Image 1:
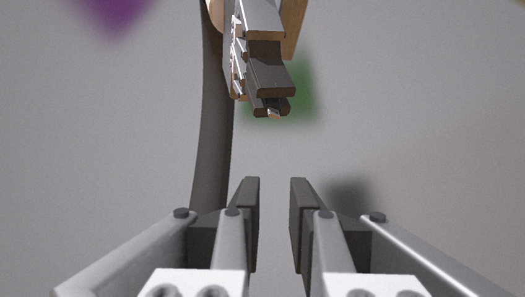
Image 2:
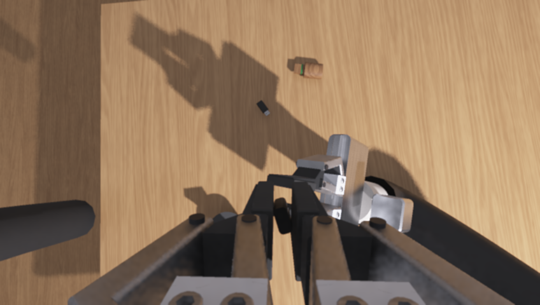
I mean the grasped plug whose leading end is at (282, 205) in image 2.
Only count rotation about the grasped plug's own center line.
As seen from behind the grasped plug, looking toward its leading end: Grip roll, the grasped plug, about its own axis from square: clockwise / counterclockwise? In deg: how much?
counterclockwise, 18 deg
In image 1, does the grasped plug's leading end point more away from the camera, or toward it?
toward
